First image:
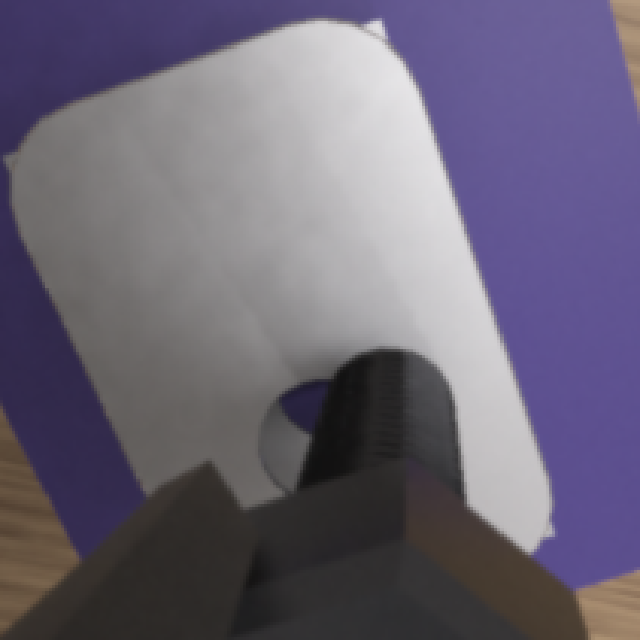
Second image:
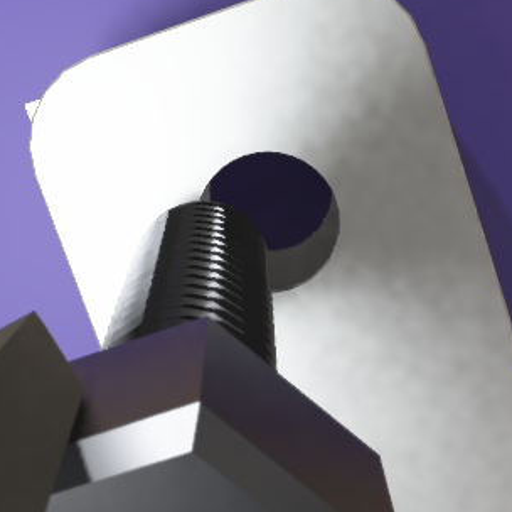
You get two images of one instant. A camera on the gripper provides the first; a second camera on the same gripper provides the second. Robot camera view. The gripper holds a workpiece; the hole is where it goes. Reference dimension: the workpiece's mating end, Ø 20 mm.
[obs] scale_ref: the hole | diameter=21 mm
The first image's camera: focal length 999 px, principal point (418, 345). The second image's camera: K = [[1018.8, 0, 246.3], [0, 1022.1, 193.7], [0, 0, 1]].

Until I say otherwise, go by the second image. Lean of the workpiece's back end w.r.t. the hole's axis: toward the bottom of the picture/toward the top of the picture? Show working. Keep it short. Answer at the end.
Tip at (202, 263)
50 mm back along its center line: (181, 421)
If it were straight, that would be at (161, 388)
The difference has a component of 33.3 px toward the bottom of the picture
At about 9.74 px/mm, that's 33.3 / 9.74 = 3.4 mm
Its back end leans asin(3.4 / 50) = 4° that way, so its tip points toward the top of the picture
Answer: down
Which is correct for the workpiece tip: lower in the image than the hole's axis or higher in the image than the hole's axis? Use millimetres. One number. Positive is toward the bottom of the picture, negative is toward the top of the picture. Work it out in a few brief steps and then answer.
Tip at (202, 263), hole at (267, 223)
Gap along the axis ≈ 0.9 mm
Pushed straight in, it lands at (203, 262)
Its miss has a component of 39.7 px toward the bottom of the picture
Scale that way ≈ 6.72 px/mm
Offset = 39.7 / 6.72 = 5.9 mm
Answer: 5.9
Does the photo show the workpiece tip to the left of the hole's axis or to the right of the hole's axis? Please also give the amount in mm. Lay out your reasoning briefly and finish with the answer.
Tip at (202, 263), hole at (267, 223)
Gap along the axis ≈ 0.9 mm
Pushed straight in, it lands at (203, 262)
Its miss has a component of 64.4 px to the left
Scale that way ≈ 6.85 px/mm
Offset = 64.4 / 6.85 = 9.4 mm
Answer: left, 9.4 mm
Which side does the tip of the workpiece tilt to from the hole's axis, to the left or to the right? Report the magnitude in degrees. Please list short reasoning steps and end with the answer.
Tip at (202, 263)
50 mm back along its center line: (181, 421)
If it were straight, that would be at (161, 388)
The difference has a component of 19.9 px to the right
At about 10.2 px/mm, that's 19.9 / 10.2 = 2.0 mm
Its back end leans asin(2.0 / 50) = 2° that way, so its tip points to the left
Answer: left, 2°
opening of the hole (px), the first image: (327, 444)
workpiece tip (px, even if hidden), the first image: (389, 409)
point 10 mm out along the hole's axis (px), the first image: (324, 472)
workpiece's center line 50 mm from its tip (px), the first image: (376, 560)
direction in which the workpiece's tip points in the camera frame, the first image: [0.00, -0.24, 0.97]
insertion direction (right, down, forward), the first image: [-0.04, -0.31, 0.95]
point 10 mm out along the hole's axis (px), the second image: (266, 238)
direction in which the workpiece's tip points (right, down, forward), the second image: [0.00, -0.24, 0.97]
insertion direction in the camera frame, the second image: [0.04, -0.17, 0.98]
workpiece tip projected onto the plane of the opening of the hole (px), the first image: (389, 406)
